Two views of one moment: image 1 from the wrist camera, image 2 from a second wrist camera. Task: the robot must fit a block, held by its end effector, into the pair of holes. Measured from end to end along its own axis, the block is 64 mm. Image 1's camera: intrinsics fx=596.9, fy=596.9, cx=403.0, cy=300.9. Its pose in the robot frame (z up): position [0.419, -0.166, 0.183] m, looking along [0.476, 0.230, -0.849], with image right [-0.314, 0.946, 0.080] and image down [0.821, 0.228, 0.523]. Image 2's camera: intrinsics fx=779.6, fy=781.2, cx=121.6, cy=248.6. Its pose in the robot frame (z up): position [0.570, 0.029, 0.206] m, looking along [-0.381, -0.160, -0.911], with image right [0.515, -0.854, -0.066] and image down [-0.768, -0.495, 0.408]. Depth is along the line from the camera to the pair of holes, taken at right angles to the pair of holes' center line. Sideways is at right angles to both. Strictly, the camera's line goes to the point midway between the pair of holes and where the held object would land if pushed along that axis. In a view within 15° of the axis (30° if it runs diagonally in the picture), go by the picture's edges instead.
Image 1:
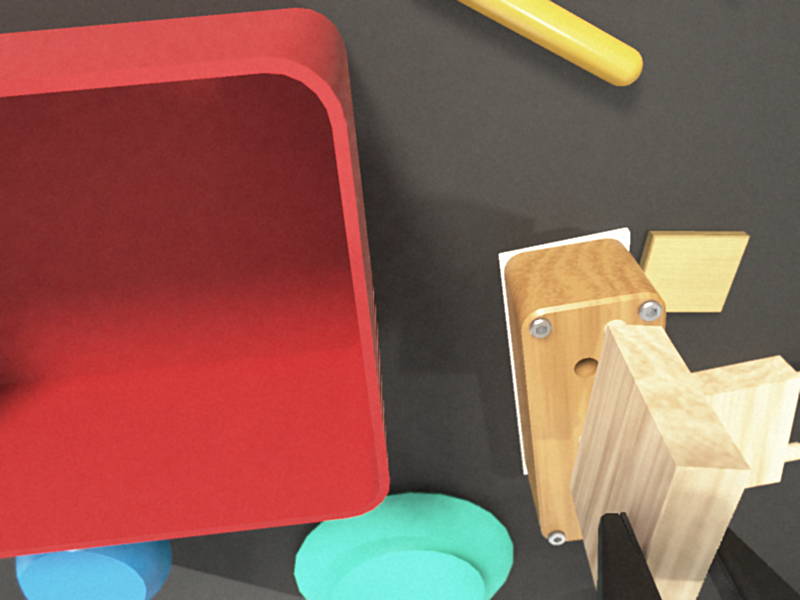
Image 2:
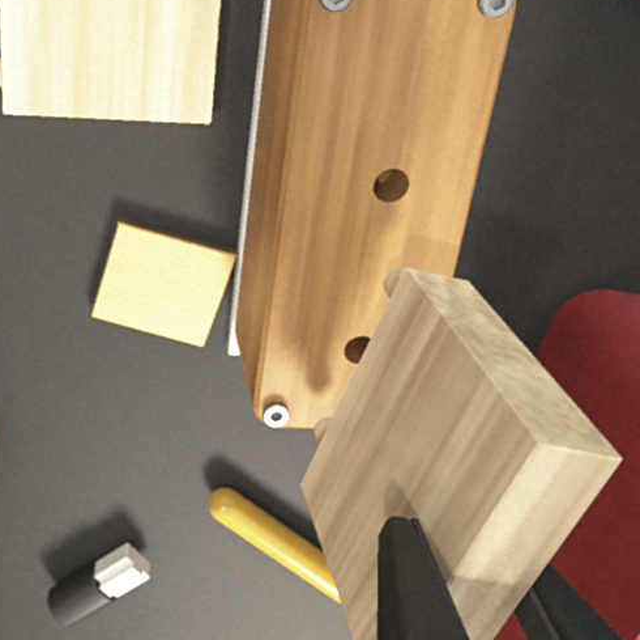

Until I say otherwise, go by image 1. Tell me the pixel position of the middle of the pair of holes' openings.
(588, 416)

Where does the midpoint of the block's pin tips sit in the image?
(601, 387)

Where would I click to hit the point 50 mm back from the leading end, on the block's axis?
(653, 518)

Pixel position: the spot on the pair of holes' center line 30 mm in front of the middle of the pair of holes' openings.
(616, 488)

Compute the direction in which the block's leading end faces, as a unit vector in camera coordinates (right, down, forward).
[0.04, -0.49, 0.87]

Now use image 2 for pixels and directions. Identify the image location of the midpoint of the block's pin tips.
(360, 357)

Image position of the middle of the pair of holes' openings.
(375, 271)

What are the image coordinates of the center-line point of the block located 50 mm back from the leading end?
(450, 523)

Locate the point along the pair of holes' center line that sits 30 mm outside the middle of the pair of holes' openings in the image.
(420, 338)

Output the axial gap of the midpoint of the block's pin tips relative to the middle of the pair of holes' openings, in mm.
7 mm

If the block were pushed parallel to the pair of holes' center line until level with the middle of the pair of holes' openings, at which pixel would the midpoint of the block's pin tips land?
(352, 341)

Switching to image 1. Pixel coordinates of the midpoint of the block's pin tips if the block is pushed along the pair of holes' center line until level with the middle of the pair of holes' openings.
(594, 372)

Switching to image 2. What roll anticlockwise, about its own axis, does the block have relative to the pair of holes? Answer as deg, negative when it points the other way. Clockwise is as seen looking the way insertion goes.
-12.4

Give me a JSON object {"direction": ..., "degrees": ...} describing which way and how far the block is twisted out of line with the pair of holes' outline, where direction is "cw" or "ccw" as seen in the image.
{"direction": "cw", "degrees": 12.4}

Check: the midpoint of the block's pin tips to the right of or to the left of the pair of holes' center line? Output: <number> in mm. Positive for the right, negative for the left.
-13

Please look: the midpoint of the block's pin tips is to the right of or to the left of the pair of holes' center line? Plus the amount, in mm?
left, 13 mm

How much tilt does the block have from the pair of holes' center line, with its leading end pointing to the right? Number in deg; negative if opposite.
-0.1

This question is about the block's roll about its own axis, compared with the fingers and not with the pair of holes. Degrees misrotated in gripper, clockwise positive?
+1.9°

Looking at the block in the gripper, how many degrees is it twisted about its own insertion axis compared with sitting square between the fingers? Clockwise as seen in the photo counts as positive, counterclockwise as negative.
1.9°

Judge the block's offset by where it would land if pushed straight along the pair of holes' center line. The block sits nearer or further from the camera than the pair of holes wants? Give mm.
Further, 14 mm.

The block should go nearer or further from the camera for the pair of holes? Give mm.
Nearer, 14 mm.

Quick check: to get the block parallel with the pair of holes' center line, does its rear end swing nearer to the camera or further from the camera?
nearer

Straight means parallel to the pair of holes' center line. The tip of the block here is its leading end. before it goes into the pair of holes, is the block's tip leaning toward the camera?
yes

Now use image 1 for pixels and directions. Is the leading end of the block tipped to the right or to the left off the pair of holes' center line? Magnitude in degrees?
right, 1.5°
